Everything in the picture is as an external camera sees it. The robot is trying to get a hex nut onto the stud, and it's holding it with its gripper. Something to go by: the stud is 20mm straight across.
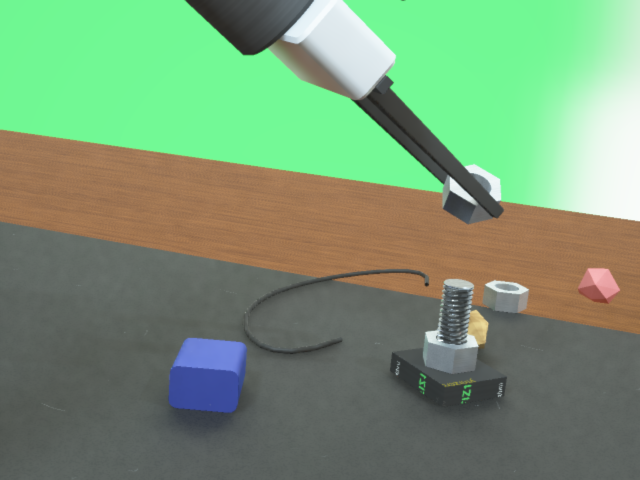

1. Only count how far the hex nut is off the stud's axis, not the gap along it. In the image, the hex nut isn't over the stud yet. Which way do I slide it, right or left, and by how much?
Right, 1.2 mm
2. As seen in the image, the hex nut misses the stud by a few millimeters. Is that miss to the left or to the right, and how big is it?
To the left, 1.2 mm
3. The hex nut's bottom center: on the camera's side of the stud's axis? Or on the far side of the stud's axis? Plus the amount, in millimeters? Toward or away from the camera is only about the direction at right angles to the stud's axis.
Hard to tell from this view: probably between 0.0 mm and 10.0 mm to the far side. I'd look again from closer, or from another side.
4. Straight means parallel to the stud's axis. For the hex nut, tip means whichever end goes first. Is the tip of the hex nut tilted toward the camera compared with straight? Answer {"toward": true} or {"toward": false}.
{"toward": false}
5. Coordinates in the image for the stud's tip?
(458, 283)
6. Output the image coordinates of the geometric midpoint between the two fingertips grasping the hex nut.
(482, 205)
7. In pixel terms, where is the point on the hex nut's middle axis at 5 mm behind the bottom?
(469, 198)
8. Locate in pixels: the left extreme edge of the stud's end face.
(444, 281)
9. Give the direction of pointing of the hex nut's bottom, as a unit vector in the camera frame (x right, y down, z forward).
[-0.17, 0.66, 0.73]
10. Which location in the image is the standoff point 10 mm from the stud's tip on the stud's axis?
(460, 268)
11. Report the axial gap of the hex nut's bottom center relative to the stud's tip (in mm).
51.3 mm
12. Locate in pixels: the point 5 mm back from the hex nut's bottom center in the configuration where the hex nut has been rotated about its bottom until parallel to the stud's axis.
(468, 195)
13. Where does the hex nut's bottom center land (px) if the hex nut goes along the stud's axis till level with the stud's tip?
(457, 281)
